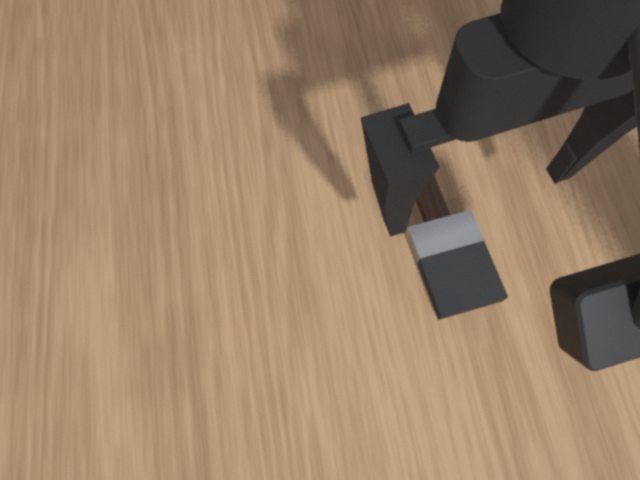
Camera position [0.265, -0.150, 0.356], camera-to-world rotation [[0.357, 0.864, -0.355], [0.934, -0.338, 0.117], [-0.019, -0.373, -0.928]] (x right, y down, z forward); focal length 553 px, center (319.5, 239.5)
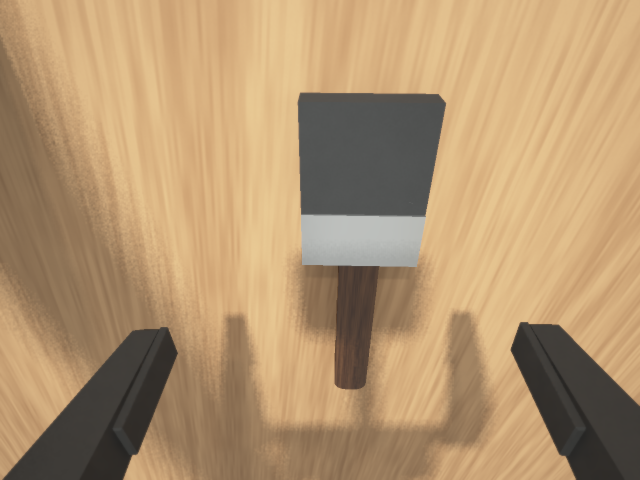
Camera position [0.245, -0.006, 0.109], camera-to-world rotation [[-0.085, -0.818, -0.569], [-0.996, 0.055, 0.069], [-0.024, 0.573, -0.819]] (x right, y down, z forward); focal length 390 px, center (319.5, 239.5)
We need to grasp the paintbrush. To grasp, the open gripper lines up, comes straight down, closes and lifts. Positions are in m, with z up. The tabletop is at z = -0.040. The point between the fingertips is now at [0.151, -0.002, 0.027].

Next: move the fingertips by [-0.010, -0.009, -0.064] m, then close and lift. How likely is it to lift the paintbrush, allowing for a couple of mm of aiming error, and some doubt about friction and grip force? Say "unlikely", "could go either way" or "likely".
likely

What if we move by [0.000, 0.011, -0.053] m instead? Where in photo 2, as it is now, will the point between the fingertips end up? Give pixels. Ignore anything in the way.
[312, 242]

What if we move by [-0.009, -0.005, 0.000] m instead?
[358, 355]
